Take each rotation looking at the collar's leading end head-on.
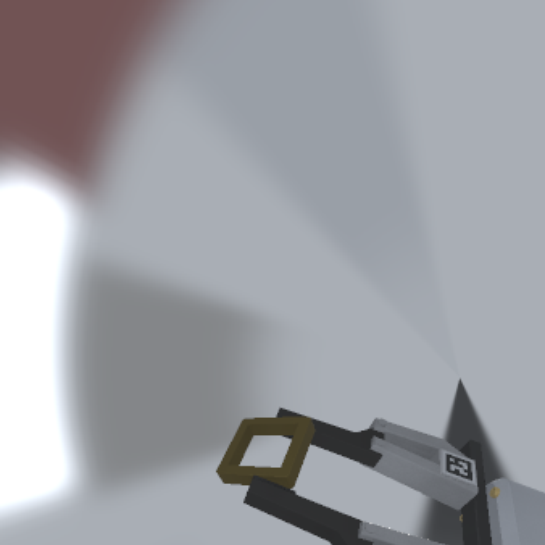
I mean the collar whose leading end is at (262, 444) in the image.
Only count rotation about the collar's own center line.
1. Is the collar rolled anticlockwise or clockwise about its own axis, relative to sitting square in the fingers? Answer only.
clockwise
